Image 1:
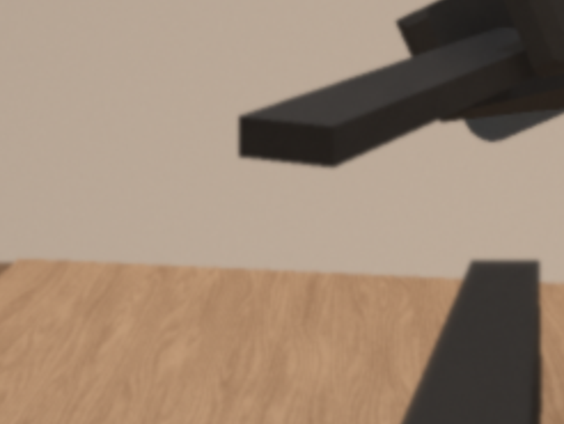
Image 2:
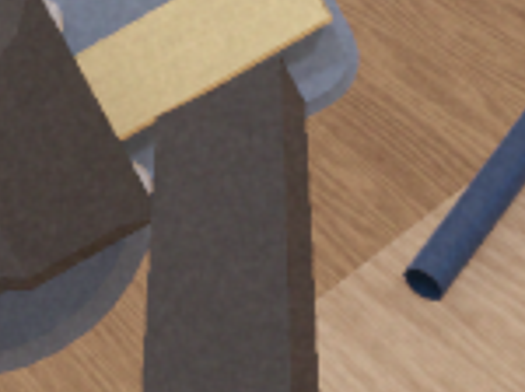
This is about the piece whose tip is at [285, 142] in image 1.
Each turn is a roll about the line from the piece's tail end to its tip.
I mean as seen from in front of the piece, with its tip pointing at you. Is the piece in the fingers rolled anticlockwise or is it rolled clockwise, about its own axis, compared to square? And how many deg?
27° clockwise

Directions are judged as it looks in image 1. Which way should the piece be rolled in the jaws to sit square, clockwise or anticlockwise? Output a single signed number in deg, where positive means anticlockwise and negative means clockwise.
27

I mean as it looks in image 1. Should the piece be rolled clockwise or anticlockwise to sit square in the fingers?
anticlockwise
